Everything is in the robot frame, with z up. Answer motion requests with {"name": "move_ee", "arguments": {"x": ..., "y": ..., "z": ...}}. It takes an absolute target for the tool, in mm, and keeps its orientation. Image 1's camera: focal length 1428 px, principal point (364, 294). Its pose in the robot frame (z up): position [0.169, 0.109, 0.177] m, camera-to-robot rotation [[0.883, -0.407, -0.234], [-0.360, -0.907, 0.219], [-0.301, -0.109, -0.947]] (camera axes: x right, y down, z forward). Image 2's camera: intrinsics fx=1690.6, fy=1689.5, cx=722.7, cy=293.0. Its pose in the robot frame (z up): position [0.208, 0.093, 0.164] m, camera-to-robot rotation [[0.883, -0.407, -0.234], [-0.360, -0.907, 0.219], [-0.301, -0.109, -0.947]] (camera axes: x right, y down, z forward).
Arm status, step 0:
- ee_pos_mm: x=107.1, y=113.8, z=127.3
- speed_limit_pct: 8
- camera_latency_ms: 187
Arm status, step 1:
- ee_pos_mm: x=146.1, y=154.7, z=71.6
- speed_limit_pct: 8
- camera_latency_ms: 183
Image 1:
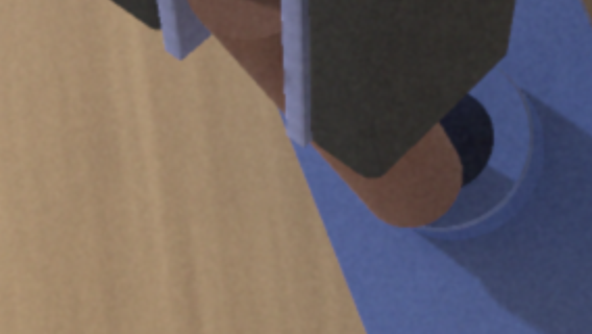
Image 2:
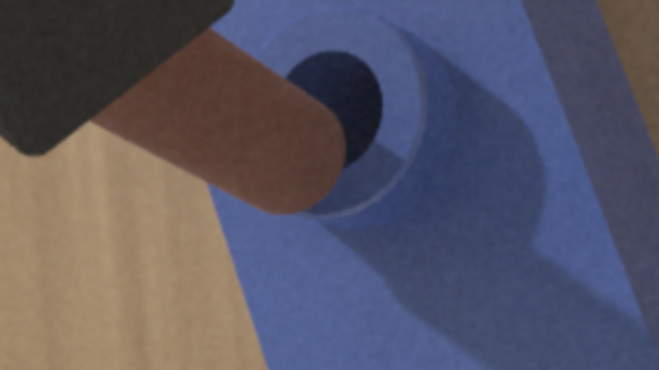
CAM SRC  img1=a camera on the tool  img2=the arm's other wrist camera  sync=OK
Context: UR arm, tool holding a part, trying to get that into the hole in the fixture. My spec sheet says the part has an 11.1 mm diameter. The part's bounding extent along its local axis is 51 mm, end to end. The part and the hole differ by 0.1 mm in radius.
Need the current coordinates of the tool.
x=146.1, y=154.7, z=71.6

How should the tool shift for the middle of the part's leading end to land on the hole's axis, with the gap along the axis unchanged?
{"name": "move_ee", "arguments": {"x": 150.6, "y": 157.2, "z": 71.6}}

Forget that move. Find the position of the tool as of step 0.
x=107.1, y=113.8, z=127.3
